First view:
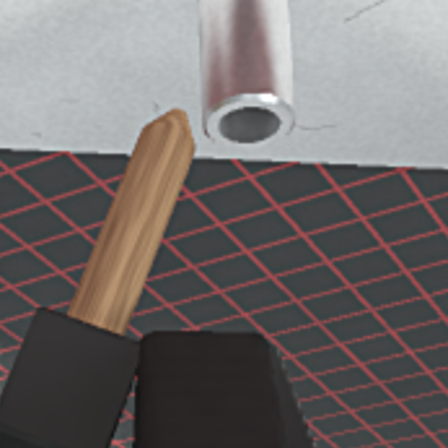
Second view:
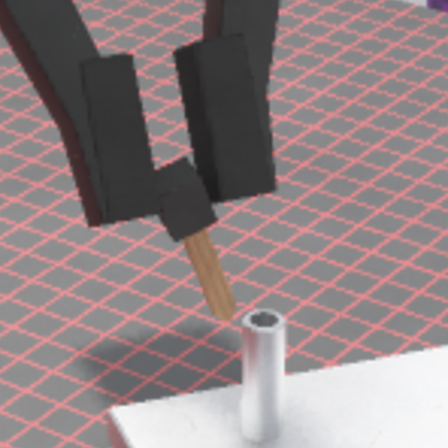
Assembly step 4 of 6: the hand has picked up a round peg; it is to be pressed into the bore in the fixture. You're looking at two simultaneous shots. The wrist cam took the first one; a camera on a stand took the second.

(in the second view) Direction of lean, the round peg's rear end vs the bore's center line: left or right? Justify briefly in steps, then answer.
Tip at (228, 319)
30 mm back along its center line: (181, 203)
If it were straight, that would be at (229, 186)
The difference has a component of 47.0 px left
At about 5.17 px/mm, that's 47.0 / 5.17 = 9.1 mm
Its rear end leans asin(9.1 / 30) = 18° that way, so its tip points right
=> Left

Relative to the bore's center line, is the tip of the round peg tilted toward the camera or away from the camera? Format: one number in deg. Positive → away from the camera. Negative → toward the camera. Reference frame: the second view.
+8

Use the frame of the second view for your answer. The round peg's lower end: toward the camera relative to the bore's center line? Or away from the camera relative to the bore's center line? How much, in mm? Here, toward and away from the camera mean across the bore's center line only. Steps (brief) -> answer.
The second view: tip at (228, 319), bore at (264, 319)
The first view: tip at (178, 113), bore at (249, 125)
Let g be the gap along the axis, d the offset away from the second view's camera, and s the offset to the right in the second view
s ≈ -7.1 mm
In the second view it looks 0.0 mm out along the axis: 0.86 g + 0.51 d = 0.0
In the first view it looks -1.5 mm out along the axis: 0.82 g - 0.48 d + 0.3 s = -1.5
Solving: g = 0.4 mm, d = -0.7 mm
=> Toward, 0.7 mm

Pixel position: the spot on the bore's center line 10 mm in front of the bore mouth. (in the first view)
(254, 217)

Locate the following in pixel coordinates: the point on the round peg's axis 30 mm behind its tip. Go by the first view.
(68, 393)

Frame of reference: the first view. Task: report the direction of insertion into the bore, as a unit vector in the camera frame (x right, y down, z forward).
[0.01, -0.91, 0.42]

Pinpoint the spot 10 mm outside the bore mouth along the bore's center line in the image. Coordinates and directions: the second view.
(264, 276)

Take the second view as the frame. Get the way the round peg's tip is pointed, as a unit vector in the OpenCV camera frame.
[0.29, 0.72, 0.63]

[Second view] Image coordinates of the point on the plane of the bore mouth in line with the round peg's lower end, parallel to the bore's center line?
(228, 320)

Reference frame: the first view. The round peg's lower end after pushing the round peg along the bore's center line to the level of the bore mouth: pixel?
(178, 110)

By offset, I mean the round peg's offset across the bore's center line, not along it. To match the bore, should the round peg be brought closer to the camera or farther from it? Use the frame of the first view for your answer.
Farther

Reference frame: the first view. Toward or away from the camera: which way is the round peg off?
Toward the camera
